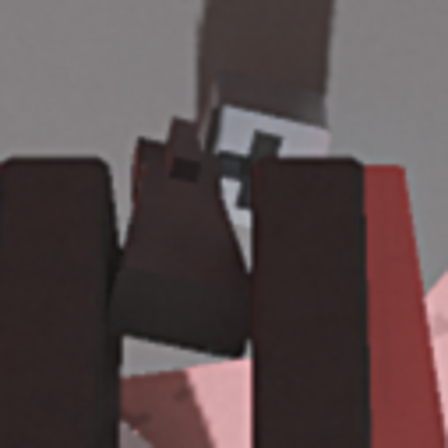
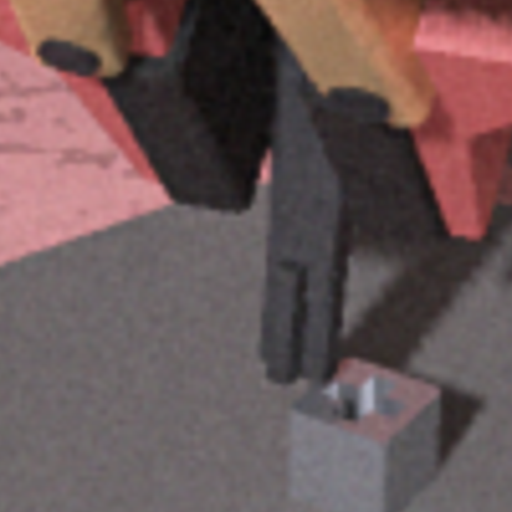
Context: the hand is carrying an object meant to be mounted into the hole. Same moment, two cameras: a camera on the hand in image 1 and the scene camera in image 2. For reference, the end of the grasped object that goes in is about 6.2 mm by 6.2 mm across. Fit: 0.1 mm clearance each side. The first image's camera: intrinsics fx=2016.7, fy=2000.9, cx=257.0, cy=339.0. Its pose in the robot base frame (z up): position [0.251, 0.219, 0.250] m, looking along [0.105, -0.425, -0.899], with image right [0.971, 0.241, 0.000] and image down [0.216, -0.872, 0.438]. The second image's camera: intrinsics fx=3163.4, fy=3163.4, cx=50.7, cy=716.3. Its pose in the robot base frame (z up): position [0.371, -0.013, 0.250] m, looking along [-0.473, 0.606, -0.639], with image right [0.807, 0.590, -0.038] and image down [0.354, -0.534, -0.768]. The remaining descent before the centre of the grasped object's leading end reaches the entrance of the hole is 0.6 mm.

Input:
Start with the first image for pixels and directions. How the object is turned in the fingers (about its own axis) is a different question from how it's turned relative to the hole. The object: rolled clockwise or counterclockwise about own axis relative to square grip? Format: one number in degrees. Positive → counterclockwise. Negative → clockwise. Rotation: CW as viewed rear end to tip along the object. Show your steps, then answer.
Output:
Across its tip, its midline runs from (134, 147) to (216, 166)
Square in the fingers, that would run from (133, 157) to (217, 156)
So it's rolled about 14° clockwise
Answer: -14
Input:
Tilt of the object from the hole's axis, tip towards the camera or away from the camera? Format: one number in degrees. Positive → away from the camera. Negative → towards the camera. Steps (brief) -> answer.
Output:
If it were straight, the object would be seen about 21° from end-on
It's seen about 17° from end-on
Its rear end leans 21 - 17 = 4° towards the camera, so its tip points away from the camera
Answer: +4
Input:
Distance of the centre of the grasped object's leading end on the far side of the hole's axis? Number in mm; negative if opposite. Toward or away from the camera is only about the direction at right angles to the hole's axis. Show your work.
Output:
The first image: tip at (175, 156), hole at (258, 172)
The second image: tip at (297, 368), hole at (365, 398)
Let g be the gap along the axis, d the offset away from the first image's camera, and s the offset to the right in the first image
s ≈ -6.2 mm
In the first image it looks -1.2 mm out along the axis: 0.36 g + 0.93 d + 0.05 s = -1.2
In the second image it looks 2.3 mm out along the axis: 0.83 g - 0.53 d - 0.19 s = 2.3
Solving: g = 0.6 mm, d = -1.2 mm
Answer: -1.2
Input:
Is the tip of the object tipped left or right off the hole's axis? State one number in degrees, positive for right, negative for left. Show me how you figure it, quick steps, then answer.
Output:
Tip at (175, 156)
30 mm back along its center line: (181, 304)
If it were straight, that would be at (157, 331)
The difference has a component of 23.2 px right
At about 16.54 px/mm, that's 23.2 / 16.54 = 1.4 mm
Its rear end leans asin(1.4 / 30) = 3° that way, so its tip points left
Answer: -3
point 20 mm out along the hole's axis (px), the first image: (258, 282)
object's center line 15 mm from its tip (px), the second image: (312, 200)
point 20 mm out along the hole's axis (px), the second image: (372, 176)
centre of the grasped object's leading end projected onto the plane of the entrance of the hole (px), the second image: (297, 374)
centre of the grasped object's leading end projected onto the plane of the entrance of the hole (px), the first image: (175, 153)
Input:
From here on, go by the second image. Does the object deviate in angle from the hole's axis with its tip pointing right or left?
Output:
left
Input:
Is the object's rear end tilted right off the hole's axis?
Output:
yes
